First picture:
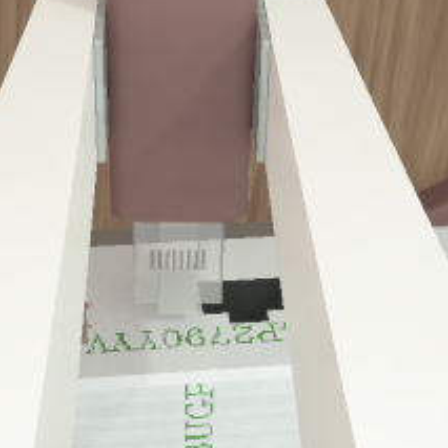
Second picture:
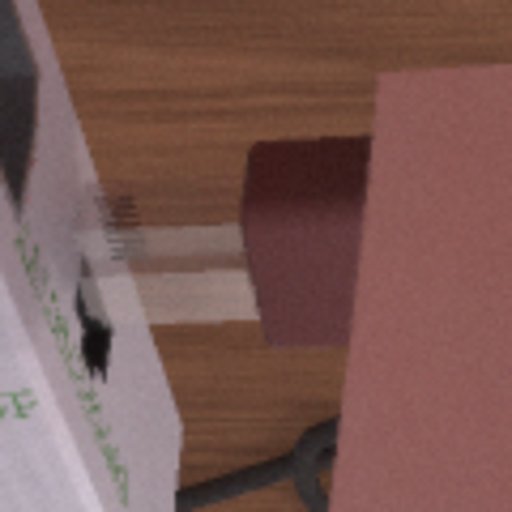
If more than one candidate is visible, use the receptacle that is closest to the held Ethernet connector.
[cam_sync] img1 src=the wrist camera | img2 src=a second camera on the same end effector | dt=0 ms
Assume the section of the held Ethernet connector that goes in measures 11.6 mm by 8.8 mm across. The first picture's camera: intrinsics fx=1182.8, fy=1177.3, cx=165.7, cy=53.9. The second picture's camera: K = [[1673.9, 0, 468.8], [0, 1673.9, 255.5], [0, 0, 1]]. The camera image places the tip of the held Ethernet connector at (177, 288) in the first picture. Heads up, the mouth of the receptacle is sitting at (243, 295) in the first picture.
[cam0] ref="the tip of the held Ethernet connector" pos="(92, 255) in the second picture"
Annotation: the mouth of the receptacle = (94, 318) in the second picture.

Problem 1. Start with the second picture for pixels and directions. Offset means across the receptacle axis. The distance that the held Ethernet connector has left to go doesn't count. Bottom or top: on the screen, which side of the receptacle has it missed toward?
top
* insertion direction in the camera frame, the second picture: [-1.00, 0.07, 0.03]
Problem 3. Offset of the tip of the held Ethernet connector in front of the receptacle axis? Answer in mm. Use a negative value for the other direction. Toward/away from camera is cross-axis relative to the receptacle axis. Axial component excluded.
+7
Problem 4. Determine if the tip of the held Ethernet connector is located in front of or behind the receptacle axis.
in front
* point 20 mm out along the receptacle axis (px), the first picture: (248, 172)
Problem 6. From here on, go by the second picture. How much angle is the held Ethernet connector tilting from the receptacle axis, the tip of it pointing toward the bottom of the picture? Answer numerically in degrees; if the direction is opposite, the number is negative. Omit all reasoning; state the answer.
-1.0
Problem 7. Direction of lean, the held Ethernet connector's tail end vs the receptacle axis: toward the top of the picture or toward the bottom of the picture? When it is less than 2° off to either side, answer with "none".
none
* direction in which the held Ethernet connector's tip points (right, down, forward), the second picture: [-1.00, 0.05, 0.04]
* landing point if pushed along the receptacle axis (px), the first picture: (177, 300)
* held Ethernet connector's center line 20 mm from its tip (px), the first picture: (179, 165)
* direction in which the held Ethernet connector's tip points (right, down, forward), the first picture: [0.00, 0.88, 0.47]
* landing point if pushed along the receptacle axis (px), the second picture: (70, 256)
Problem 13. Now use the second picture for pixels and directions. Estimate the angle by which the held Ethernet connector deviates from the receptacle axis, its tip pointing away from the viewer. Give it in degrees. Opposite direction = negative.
+0.7
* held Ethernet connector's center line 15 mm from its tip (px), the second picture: (258, 246)
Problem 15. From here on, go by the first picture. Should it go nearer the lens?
No
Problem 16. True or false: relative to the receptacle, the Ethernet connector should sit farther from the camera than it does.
True
